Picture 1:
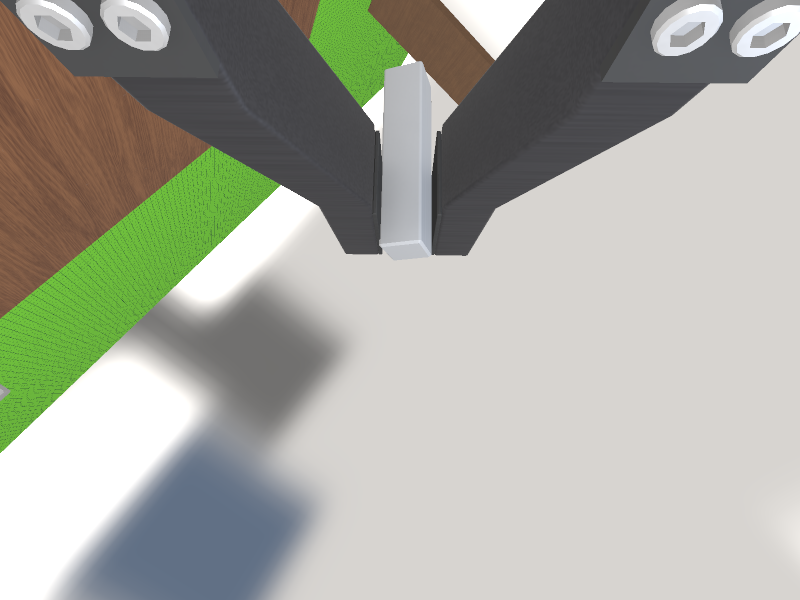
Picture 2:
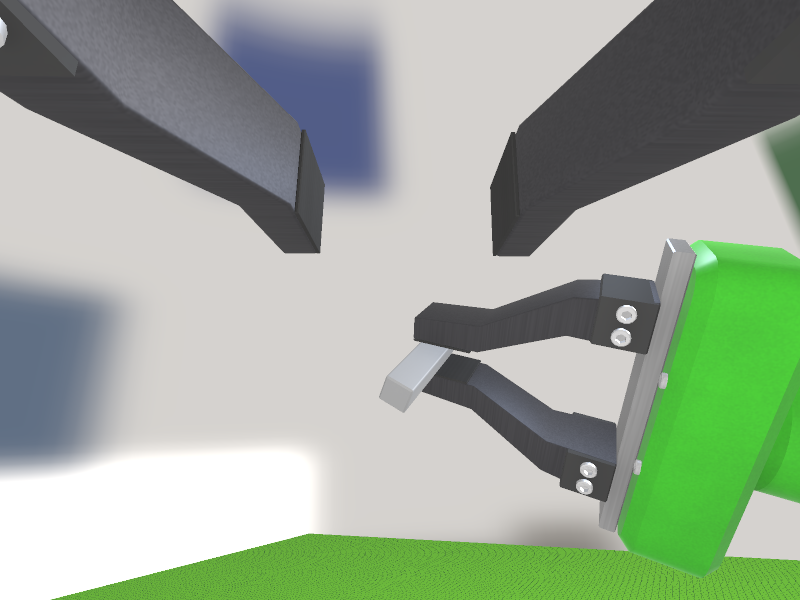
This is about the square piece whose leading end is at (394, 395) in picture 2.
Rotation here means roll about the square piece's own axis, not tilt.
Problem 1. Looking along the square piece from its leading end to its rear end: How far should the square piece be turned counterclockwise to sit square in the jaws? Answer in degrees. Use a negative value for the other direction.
18

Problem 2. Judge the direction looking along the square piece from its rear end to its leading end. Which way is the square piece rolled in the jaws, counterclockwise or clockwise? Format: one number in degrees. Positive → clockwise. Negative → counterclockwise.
-18

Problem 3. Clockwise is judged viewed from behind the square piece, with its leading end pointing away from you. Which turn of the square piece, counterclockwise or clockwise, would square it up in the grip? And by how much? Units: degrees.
clockwise, 18°

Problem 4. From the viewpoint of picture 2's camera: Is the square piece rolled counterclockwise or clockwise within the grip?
clockwise
